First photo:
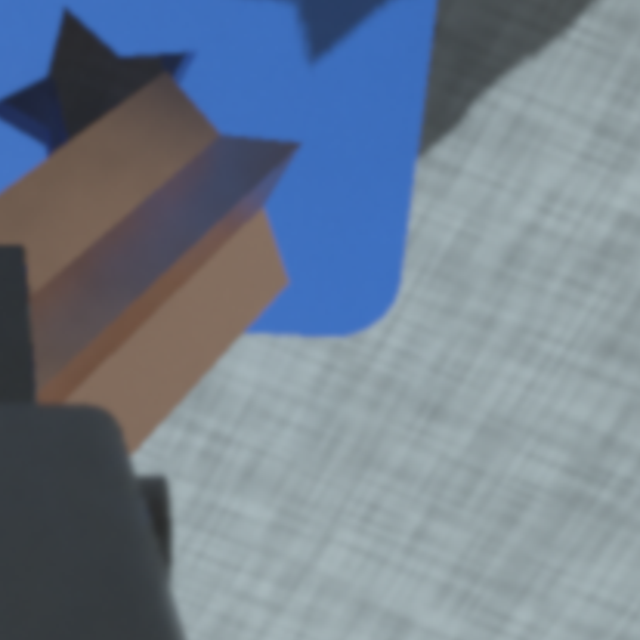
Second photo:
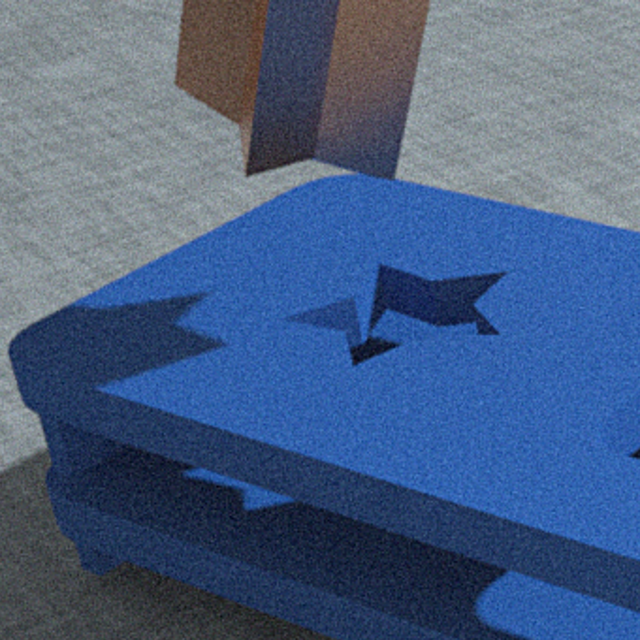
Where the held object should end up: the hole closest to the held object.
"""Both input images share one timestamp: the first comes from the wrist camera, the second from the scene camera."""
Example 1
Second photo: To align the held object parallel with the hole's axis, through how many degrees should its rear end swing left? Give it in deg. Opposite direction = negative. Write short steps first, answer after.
Tip at (299, 123)
10 mm back along its center line: (312, 38)
If it were straight, that would be at (280, 24)
The difference has a component of 29.2 px right
At about 10.48 px/mm, that's 29.2 / 10.48 = 2.8 mm
Its rear end leans asin(2.8 / 10) = 16° that way, so its tip points left
So: 16
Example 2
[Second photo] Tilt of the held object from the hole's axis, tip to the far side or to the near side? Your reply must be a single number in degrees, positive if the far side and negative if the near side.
18
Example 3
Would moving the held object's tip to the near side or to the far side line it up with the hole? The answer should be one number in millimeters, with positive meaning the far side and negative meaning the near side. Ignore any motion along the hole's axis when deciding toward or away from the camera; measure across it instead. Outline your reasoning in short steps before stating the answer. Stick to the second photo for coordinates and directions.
The second photo: tip at (299, 123), hole at (404, 309)
The first photo: tip at (201, 187), hole at (97, 113)
Let g be the gap along the axis, d the offset away from the second photo's camera, and s the offset to the right in the second photo
s ≈ -7.1 mm
In the second photo it looks 19.4 mm out along the axis: 0.91 g + 0.41 d + 0.01 s = 19.4
In the first photo it looks 10.7 mm across the axis (right is positive): 0.76 d - 0.65 s = 10.7
Solving: g = 17.8 mm, d = 8.0 mm
So: -8.0
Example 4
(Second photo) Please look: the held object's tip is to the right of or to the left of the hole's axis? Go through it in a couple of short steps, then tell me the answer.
Tip at (299, 123), hole at (404, 309)
Gap along the axis ≈ 17.8 mm
Pushed straight in, it lands at (330, 288)
Its miss has a component of 69.3 px left
Scale that way ≈ 9.8 px/mm
Offset = 69.3 / 9.8 = 7.1 mm
So: Left
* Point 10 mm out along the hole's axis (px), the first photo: (94, 148)
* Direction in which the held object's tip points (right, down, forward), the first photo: [0.54, -0.37, 0.76]
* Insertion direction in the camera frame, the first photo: [0.15, -0.43, 0.89]
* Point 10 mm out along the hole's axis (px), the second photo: (389, 217)
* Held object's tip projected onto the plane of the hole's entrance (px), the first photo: (198, 120)
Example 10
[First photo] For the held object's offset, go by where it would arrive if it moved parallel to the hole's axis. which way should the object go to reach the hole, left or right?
left
